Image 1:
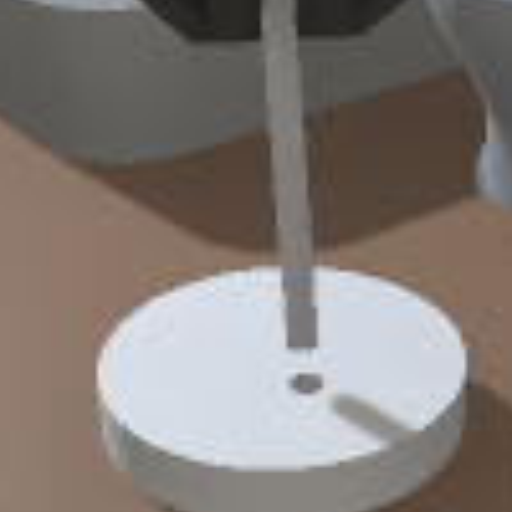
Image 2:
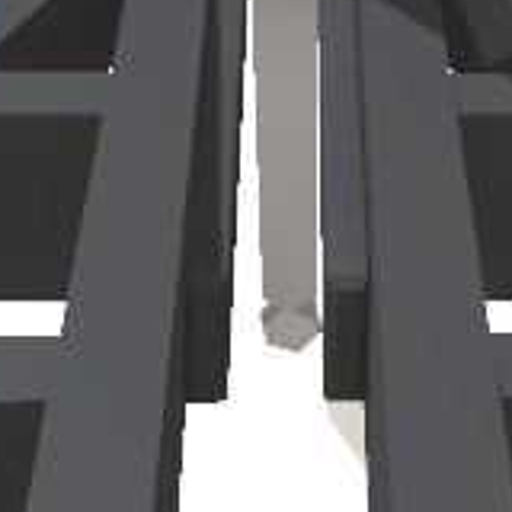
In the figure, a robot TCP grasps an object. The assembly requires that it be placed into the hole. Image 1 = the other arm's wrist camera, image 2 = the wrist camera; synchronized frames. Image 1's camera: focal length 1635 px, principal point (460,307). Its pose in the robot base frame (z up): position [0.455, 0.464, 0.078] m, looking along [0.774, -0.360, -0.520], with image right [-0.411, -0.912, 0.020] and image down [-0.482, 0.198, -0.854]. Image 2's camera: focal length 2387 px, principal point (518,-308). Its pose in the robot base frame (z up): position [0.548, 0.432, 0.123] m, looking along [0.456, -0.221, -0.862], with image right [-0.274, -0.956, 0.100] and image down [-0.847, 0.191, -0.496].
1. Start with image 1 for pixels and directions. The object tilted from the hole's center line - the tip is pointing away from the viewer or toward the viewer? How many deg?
toward, 9.2°

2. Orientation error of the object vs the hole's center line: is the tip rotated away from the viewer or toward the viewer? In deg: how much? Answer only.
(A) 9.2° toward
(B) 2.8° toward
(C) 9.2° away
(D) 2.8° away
A

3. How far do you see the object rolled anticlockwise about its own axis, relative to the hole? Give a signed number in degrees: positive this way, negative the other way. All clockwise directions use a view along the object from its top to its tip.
-14.2

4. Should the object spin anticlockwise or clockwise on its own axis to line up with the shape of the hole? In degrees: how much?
anticlockwise, 14.2°

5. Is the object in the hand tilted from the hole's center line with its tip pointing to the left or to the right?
right

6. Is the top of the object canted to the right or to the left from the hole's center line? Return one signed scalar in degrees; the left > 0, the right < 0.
2.2

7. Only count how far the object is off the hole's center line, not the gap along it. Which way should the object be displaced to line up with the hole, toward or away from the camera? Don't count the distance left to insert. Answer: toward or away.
toward

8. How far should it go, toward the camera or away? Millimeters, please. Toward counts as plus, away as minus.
+1.0 mm
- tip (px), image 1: (303,345)
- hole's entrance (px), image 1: (307,383)
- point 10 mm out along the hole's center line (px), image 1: (304,296)
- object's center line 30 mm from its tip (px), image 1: (279,44)
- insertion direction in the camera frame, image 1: [-0.02, 0.85, 0.52]
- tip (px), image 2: (289,285)
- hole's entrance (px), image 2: (291,321)
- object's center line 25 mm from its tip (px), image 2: (285,53)
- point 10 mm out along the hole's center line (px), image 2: (295,270)
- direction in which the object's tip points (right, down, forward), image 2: [-0.07, 0.63, 0.77]
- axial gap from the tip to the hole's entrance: 3.8 mm
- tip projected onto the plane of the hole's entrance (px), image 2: (287,303)
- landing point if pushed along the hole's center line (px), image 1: (304,377)

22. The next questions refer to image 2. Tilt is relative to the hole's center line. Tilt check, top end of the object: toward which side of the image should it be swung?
Right

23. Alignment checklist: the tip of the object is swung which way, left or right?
right
